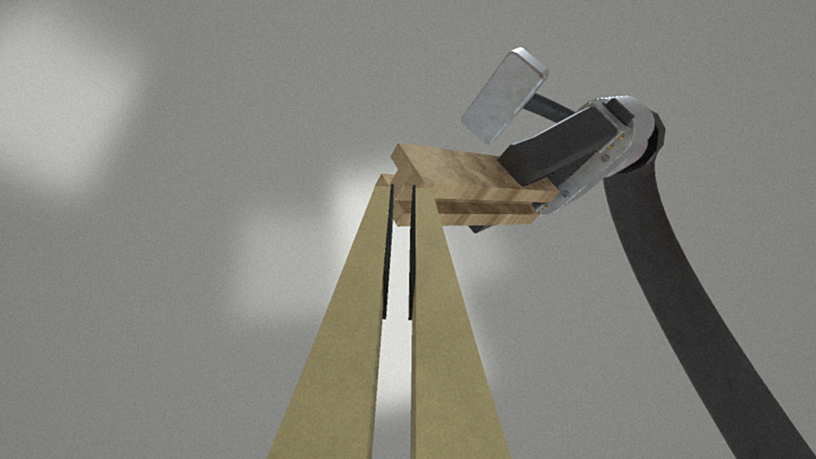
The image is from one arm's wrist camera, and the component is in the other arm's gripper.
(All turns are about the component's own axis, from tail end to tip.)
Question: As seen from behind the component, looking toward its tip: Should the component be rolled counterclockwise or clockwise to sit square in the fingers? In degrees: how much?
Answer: Counterclockwise, 6 degrees
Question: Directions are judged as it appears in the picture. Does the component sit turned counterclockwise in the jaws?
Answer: Yes
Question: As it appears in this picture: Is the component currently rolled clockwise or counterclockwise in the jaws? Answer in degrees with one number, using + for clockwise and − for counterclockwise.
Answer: -6
